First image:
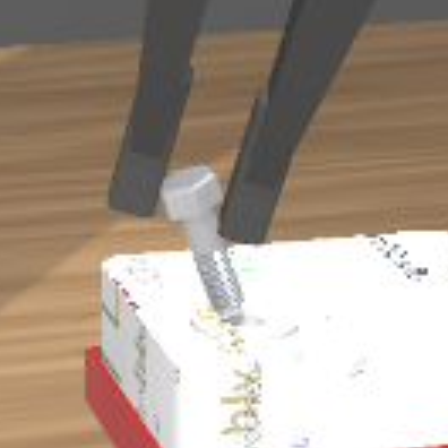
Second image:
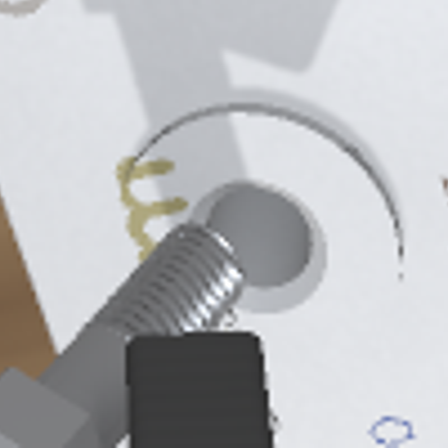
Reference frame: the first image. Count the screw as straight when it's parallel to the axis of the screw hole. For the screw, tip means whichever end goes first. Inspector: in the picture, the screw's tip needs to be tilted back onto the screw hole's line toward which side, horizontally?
Left

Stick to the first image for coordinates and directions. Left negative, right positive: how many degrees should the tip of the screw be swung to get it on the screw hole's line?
-19.4°

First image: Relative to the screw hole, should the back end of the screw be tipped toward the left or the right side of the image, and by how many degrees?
Toward the right side, 19.4 degrees

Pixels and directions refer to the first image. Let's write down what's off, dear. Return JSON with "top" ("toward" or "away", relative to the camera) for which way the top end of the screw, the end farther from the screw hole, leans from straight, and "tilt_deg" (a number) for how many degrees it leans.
{"top": "toward", "tilt_deg": 4.7}

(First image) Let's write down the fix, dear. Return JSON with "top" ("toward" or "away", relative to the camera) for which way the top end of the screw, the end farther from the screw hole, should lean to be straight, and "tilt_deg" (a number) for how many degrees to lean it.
{"top": "away", "tilt_deg": 4.7}

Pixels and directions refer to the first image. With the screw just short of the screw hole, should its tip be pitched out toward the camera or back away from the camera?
Out toward the camera

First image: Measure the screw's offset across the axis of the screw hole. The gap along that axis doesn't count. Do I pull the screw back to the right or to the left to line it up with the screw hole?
right

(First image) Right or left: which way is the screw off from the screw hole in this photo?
It's off to the left.
